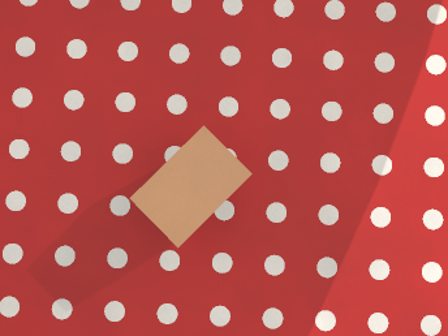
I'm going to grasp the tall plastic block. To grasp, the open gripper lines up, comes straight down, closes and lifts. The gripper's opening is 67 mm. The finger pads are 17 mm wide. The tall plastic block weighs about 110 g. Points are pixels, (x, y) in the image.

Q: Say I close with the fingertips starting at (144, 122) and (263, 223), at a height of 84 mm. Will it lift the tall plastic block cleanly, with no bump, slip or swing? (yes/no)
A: yes
